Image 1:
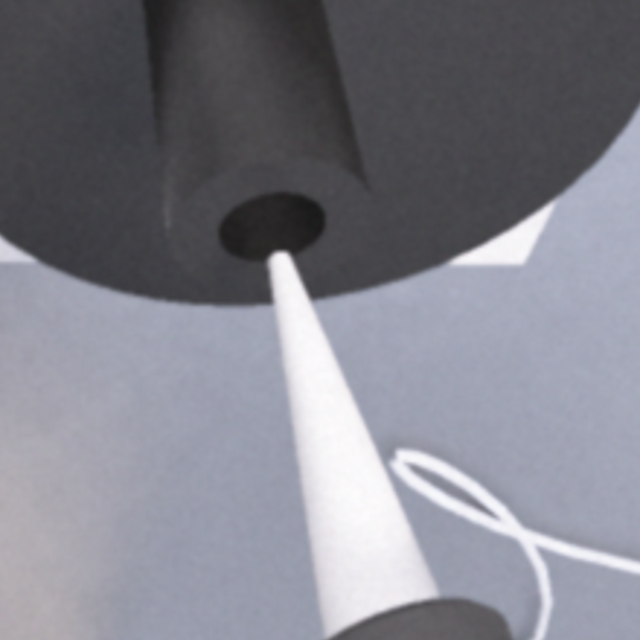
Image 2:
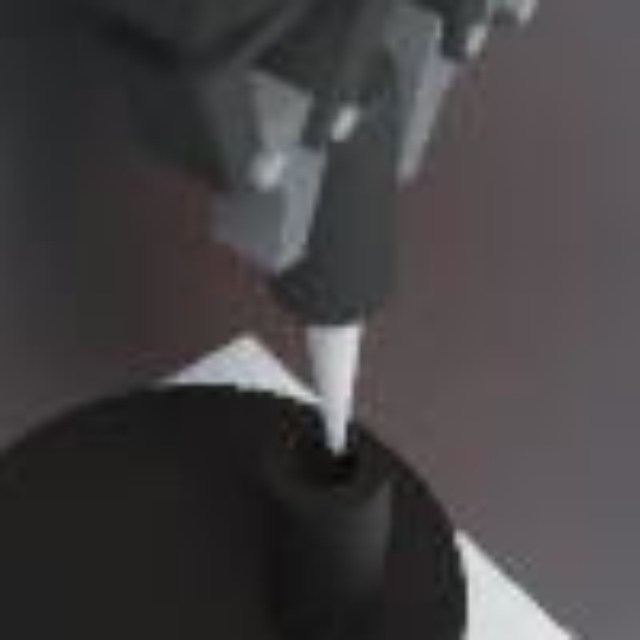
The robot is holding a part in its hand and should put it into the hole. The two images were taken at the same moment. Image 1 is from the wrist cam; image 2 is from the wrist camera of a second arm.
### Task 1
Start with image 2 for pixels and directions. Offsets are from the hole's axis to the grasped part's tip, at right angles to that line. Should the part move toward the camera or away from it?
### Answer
away

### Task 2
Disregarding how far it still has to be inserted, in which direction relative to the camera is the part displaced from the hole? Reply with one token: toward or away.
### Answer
toward
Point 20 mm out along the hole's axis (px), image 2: [324, 379]

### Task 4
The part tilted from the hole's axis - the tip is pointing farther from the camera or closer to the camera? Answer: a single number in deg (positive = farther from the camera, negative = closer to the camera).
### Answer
+5.1
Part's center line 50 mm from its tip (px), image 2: [331, 233]
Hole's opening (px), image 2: [324, 462]
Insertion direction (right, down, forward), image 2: [-0.02, 0.66, 0.75]
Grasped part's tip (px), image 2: [336, 446]
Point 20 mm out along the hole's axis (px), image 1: [303, 401]
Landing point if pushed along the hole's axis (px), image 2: [336, 468]
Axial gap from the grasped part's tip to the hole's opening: 5.7 mm

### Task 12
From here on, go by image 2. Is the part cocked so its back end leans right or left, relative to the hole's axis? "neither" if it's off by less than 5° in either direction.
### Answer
neither
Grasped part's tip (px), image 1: [278, 259]
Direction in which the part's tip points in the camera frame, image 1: [-0.32, -0.63, 0.71]
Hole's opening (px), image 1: [272, 227]
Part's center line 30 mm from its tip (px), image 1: [360, 540]
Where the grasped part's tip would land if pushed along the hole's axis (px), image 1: [270, 213]
